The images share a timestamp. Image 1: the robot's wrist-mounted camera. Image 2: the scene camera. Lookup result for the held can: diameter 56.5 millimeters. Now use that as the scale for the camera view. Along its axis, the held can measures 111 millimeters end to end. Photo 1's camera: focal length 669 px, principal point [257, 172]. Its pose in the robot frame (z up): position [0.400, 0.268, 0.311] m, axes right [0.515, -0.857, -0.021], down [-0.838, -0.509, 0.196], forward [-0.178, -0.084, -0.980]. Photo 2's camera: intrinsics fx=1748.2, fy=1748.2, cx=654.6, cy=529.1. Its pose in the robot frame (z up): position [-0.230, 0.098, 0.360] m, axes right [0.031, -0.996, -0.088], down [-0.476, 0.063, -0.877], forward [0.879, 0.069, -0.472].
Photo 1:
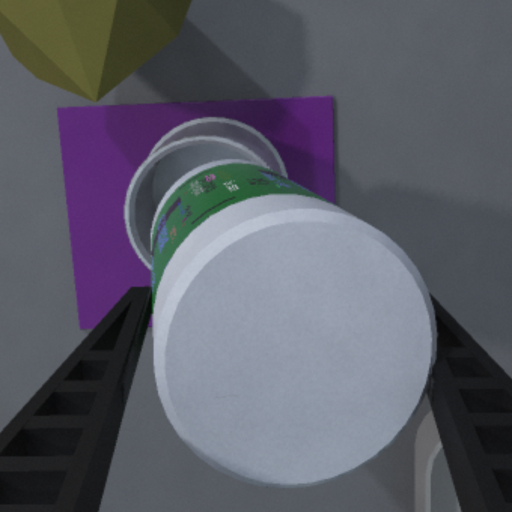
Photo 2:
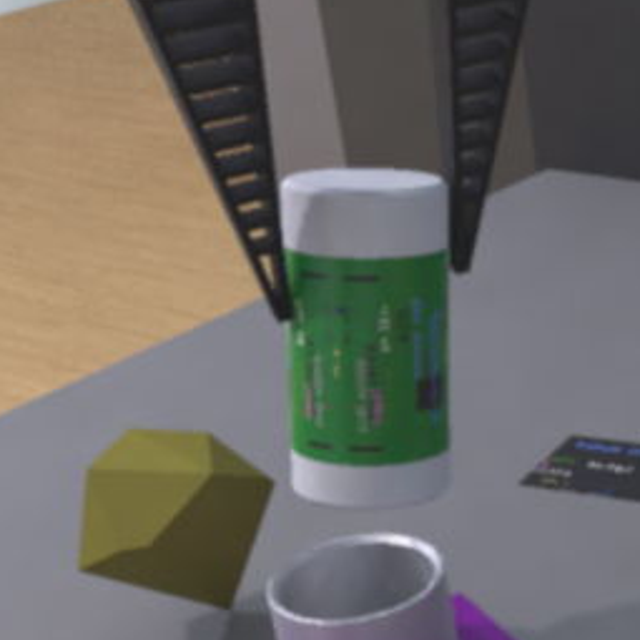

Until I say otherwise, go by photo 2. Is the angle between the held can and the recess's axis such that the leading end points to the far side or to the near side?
near side
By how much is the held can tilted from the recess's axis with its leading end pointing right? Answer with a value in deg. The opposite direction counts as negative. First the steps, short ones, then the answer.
Leading end at [372, 488]
50 mm back along its center line: [369, 353]
If it were straight, that would be at [348, 361]
The difference has a component of 21.7 px right
At about 2.87 px/mm, that's 21.7 / 2.87 = 7.6 mm
Its tail end leans asin(7.6 / 50) = 9° that way, so its leading end points left
So: -9
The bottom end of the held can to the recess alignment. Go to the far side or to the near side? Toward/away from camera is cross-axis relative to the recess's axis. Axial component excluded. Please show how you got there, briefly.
Photo 2: leading end at [372, 488], recess at [356, 575]
Photo 1: leading end at [231, 237], recess at [205, 215]
Let g be the gap along the axis, d the offset away from photo 2's camera, and s the offset to the right in photo 2
s ≈ 11.7 mm
In photo 2 it looks 30.3 mm out along the axis: 0.88 g + 0.47 d = 30.3
In photo 1 it looks 4.1 mm out along the axis: 0.28 g - 0.96 d - 0.08 s = 4.1
Solving: g = 32.2 mm, d = 4.2 mm
So: near side
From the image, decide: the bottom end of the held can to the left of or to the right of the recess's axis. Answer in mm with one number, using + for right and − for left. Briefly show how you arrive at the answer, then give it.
Leading end at [372, 488], recess at [356, 575]
Gap along the axis ≈ 32.2 mm
Pushed straight in, it lands at [386, 564]
Its miss has a component of 31.9 px right
Scale that way ≈ 2.73 px/mm
Offset = 31.9 / 2.73 = 11.7 mm
So: 11.7
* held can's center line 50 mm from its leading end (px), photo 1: [253, 273]
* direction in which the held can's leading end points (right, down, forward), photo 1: [-0.16, -0.11, 0.98]
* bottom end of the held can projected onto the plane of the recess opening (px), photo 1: [235, 214]
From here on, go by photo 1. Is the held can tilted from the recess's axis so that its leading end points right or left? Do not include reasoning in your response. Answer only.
left
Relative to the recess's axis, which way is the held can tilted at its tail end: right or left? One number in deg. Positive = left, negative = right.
-9
